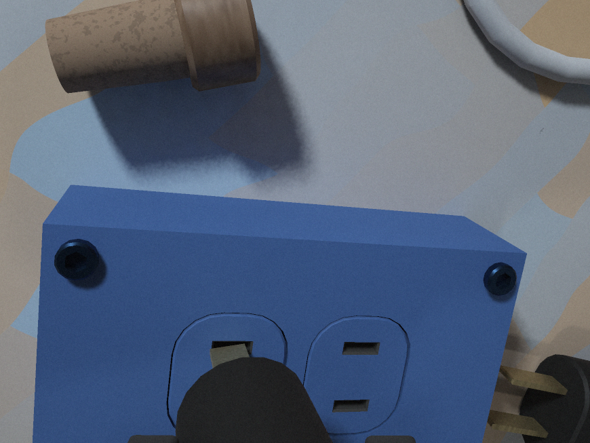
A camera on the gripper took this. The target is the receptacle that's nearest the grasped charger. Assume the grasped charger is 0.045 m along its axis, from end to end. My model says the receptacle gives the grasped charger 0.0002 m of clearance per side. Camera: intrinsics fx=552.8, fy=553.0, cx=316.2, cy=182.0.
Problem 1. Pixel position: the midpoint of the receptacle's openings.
x=228, y=378
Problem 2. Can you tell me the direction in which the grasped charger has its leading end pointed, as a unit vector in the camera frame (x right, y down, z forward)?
[-0.29, -0.17, 0.94]
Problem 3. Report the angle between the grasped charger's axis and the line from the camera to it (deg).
30
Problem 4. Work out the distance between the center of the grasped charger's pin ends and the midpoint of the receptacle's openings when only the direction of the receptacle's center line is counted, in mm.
0.7
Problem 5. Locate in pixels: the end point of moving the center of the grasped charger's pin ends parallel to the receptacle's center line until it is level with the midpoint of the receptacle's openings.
x=228, y=378
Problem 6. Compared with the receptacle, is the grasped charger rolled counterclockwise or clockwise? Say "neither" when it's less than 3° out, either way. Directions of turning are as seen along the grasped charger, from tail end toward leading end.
counterclockwise
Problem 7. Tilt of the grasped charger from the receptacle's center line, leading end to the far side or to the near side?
far side
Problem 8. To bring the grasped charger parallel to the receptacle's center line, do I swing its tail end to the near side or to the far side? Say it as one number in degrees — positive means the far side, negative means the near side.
3
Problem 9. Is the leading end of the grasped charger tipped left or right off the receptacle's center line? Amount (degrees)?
3° left
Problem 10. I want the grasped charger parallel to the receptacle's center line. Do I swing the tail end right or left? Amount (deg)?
3° left
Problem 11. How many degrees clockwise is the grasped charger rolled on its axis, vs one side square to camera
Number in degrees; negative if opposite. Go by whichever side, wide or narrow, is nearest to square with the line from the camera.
11
